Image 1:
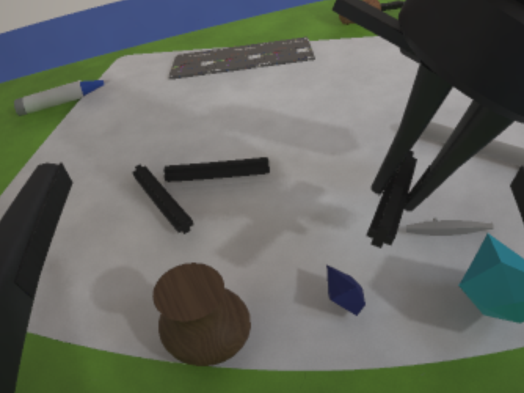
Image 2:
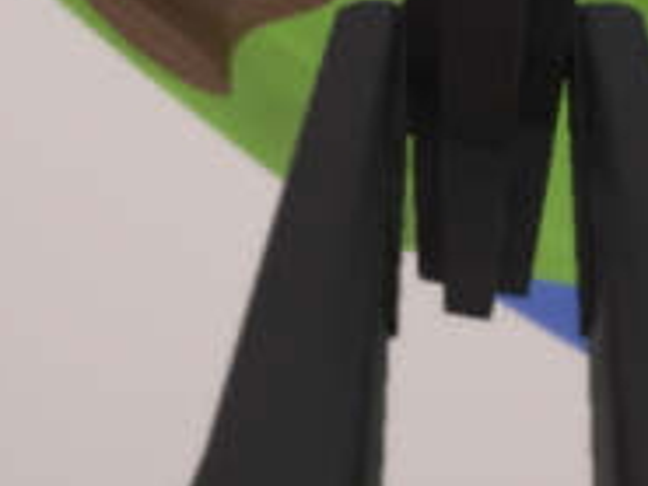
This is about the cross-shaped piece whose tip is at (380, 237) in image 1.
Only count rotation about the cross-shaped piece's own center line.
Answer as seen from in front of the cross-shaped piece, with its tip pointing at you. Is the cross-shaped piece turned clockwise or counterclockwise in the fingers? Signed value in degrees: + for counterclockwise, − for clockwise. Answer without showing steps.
10.2
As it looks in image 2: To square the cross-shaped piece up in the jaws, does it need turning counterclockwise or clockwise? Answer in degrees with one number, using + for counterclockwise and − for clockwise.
10.2
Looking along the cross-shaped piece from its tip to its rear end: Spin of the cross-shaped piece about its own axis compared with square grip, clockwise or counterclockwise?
Counterclockwise
